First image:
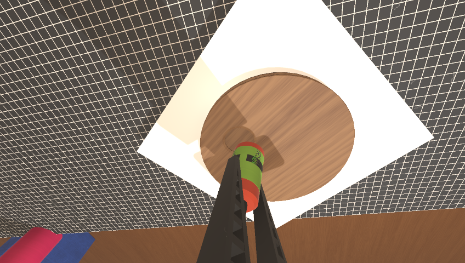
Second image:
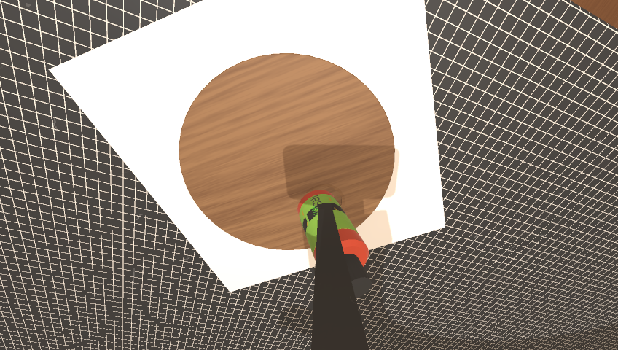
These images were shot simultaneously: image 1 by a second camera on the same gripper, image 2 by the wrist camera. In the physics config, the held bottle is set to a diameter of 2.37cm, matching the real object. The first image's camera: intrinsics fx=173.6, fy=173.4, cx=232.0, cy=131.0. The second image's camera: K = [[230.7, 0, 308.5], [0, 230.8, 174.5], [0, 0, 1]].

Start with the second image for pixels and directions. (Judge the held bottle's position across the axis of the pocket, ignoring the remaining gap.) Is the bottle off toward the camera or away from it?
toward
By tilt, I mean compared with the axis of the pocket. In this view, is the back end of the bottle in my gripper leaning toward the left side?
No
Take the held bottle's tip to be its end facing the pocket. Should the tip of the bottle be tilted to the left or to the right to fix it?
The tip should be tilted to the right.
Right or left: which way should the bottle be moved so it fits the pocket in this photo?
right
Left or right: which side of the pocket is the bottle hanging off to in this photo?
left
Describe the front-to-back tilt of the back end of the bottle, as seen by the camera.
Leaning away from the camera
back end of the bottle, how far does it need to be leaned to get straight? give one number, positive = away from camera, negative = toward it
-2.1°
